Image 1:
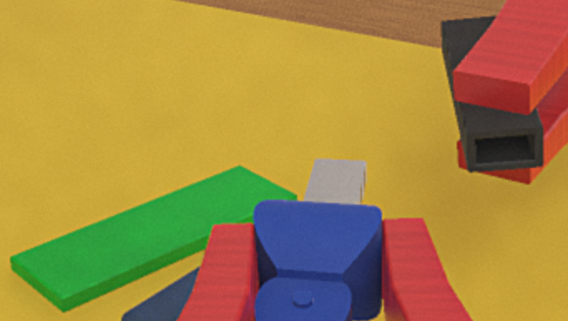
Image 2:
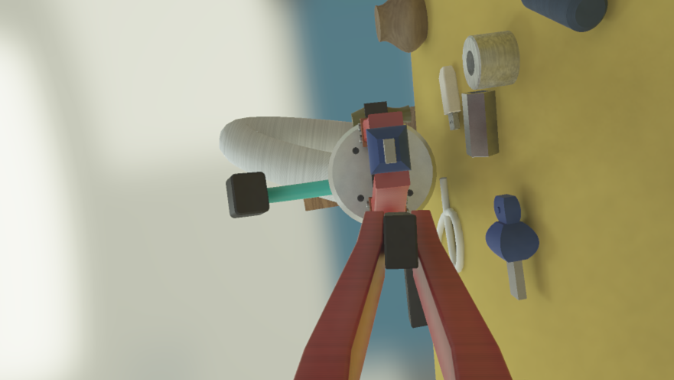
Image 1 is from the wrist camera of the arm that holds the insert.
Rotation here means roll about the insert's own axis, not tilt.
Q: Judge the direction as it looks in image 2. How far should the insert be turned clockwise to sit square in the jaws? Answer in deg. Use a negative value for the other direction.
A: 0
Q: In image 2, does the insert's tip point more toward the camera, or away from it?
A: toward
